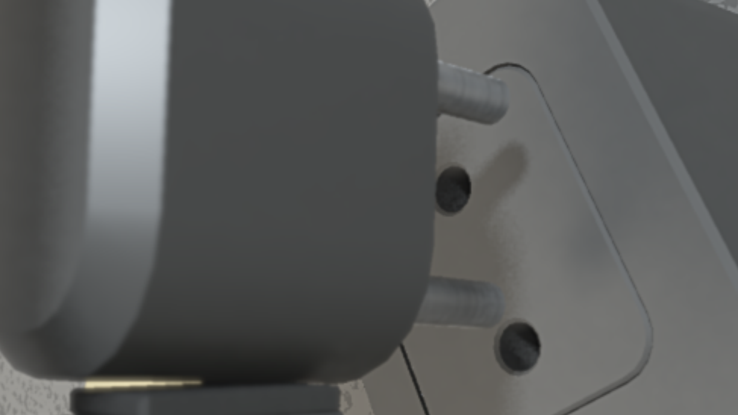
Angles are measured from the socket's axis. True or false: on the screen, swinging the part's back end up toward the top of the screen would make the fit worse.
True
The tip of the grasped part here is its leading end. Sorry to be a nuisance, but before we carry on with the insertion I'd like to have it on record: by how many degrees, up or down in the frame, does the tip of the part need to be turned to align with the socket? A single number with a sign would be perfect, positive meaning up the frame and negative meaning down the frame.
+2.3°
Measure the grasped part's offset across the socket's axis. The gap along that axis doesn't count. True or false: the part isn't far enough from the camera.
True
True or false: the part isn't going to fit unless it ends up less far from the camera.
False
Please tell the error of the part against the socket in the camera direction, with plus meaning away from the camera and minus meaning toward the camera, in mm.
-8.1 mm
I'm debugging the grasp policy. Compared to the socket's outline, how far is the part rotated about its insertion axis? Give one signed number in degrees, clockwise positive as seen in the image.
27.3°
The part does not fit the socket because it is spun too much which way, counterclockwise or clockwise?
clockwise
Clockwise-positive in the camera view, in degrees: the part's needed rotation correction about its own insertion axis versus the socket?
-27.3°
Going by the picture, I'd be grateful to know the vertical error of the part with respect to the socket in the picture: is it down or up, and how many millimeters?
Up, 6.2 mm
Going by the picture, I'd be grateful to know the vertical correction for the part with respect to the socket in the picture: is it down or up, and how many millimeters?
Down, 6.2 mm
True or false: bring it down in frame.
True
